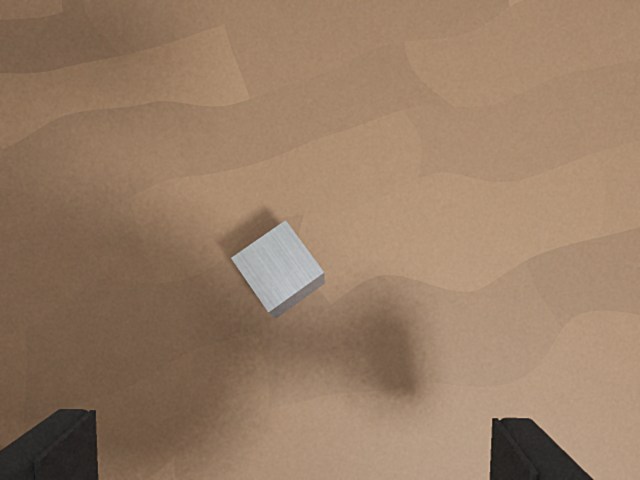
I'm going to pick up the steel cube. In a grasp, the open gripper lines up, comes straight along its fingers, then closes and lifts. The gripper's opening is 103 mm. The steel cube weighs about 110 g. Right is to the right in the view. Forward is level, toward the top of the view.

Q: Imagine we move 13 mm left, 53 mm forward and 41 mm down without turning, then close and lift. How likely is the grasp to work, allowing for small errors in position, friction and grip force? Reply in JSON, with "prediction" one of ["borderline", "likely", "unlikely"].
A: {"prediction": "likely"}

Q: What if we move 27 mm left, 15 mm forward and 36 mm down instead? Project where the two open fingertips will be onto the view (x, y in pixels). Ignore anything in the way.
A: [75, 386] and [371, 391]

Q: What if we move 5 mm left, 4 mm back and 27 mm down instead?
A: [120, 452] and [446, 459]

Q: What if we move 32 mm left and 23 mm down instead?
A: [33, 438] and [362, 446]

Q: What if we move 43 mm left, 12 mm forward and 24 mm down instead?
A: [6, 398] and [325, 404]

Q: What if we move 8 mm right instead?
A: [128, 452] and [521, 461]
